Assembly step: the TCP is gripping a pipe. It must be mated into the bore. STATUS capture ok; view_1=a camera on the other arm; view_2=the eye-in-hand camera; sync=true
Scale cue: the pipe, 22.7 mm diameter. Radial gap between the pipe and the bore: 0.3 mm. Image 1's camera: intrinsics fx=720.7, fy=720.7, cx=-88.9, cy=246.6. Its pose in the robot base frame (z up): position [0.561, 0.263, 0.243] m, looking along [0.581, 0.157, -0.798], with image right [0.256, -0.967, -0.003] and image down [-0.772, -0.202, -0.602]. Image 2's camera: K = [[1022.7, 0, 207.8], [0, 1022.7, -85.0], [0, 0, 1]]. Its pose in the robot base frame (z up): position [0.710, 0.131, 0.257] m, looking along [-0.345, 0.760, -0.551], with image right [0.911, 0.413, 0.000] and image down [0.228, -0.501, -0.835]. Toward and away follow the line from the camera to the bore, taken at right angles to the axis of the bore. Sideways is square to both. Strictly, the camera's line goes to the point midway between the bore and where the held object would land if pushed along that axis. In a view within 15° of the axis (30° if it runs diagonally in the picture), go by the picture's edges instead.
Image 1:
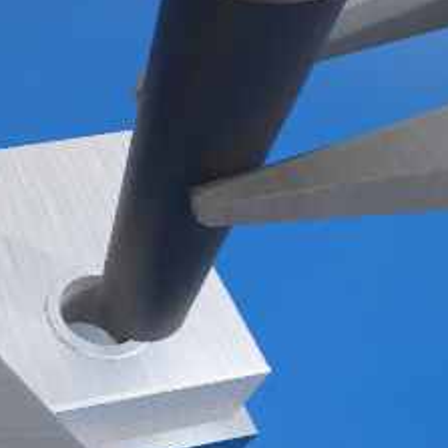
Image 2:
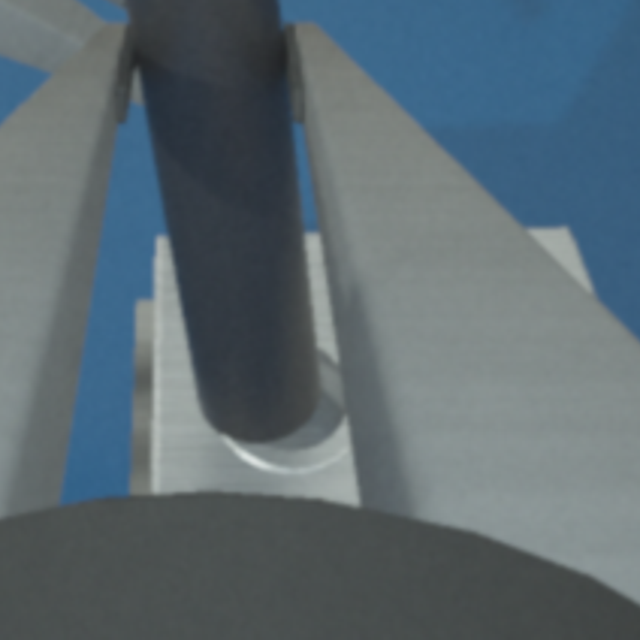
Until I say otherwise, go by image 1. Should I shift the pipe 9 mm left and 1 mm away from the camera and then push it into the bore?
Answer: Not yet. Tilt the pipe's back end 3 degrees right and 11 degrees away from the camera, pivoting on its tip. Then make that move, and push it straight in.

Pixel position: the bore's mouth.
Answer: [101, 309]

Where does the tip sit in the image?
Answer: [142, 301]

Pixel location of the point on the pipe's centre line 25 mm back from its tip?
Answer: [157, 257]

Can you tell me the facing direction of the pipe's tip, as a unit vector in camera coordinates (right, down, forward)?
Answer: [0.14, 0.47, 0.87]

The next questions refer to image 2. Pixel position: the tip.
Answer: [258, 388]

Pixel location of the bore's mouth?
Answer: [287, 391]

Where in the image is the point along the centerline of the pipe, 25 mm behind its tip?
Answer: [243, 283]

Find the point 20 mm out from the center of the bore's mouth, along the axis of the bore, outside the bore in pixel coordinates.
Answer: [292, 327]

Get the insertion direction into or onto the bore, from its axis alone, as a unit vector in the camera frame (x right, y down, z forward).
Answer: [0.00, 0.83, 0.55]

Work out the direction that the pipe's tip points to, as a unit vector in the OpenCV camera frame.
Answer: [0.12, 0.90, 0.41]

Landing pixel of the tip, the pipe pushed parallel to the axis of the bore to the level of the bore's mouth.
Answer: [257, 424]

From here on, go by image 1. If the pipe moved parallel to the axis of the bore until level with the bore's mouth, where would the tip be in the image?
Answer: [131, 324]
